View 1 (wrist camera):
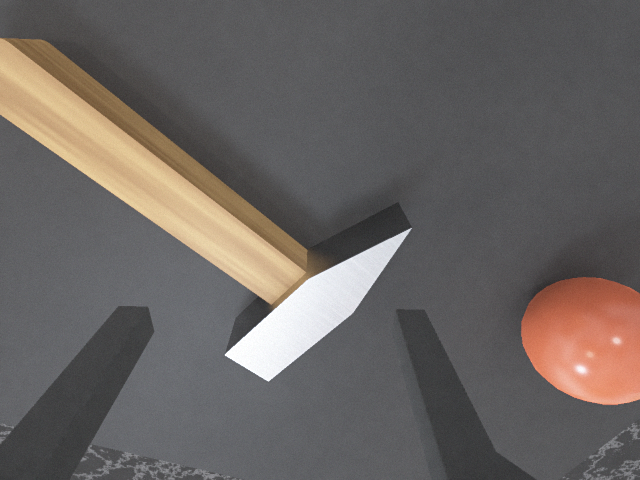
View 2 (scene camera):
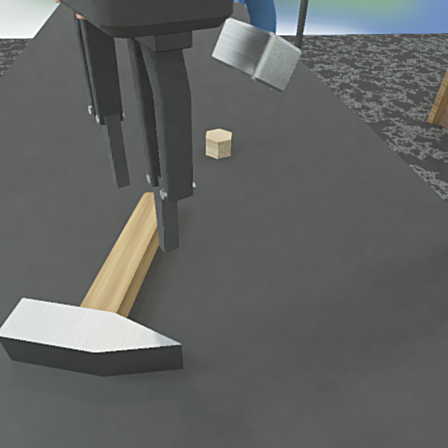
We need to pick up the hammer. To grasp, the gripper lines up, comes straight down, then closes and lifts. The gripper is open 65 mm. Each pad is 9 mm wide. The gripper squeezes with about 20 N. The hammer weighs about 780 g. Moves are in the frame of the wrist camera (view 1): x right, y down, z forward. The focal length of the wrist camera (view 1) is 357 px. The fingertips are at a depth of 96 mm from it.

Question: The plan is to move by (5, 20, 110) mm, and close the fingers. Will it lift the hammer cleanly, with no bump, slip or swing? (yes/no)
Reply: no

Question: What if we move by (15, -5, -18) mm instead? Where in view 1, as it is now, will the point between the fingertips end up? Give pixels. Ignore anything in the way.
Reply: (330, 316)

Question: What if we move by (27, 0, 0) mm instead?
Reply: (372, 321)

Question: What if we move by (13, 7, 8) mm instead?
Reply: (321, 337)
